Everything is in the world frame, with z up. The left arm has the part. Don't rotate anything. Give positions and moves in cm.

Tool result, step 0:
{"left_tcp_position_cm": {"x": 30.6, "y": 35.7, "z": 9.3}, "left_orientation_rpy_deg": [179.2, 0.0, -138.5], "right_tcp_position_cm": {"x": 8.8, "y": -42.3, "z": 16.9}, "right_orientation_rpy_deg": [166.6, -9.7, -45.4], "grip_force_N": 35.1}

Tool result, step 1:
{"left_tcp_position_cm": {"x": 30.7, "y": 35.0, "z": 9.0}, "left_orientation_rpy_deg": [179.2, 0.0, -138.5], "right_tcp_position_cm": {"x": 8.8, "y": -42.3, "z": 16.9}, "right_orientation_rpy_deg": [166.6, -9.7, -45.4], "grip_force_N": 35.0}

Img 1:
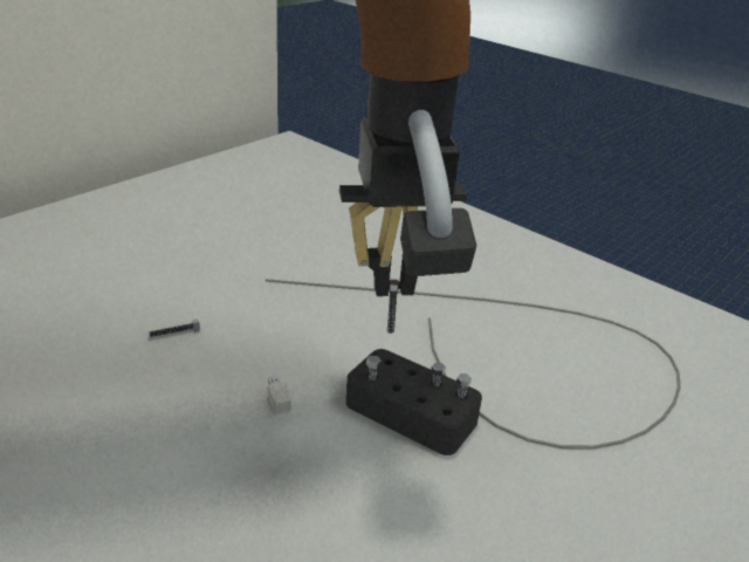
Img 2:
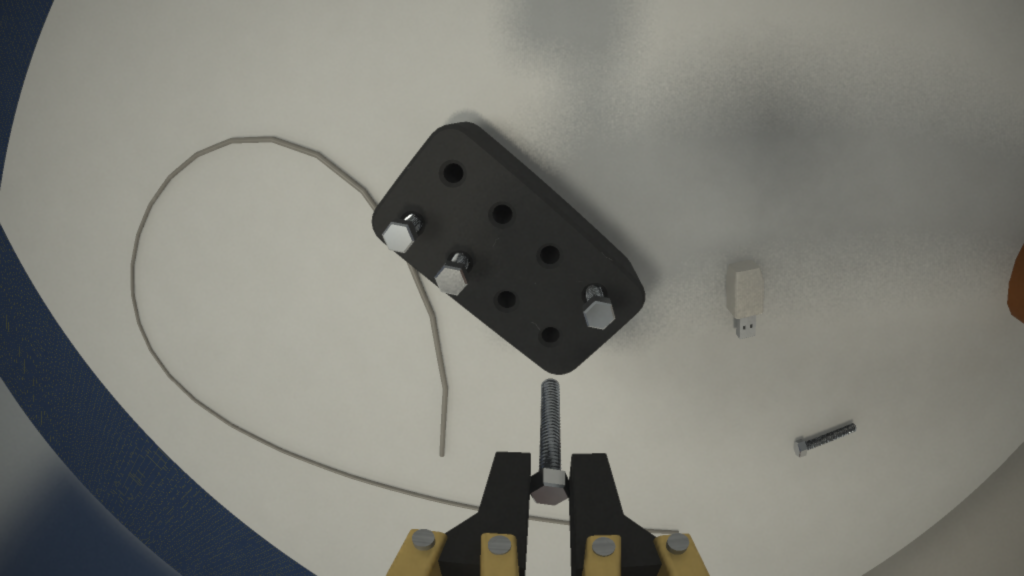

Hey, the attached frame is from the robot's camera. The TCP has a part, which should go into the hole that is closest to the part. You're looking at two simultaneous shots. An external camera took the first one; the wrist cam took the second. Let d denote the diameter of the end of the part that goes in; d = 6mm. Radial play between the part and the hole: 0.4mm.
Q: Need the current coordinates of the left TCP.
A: {"x": 30.7, "y": 35.0, "z": 9.0}
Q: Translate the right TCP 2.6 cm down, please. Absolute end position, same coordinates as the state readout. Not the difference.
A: {"x": 8.8, "y": -42.3, "z": 14.3}
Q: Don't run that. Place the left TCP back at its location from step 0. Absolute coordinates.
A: {"x": 30.6, "y": 35.7, "z": 9.3}
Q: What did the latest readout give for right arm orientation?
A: [166.6, -9.7, -45.4]
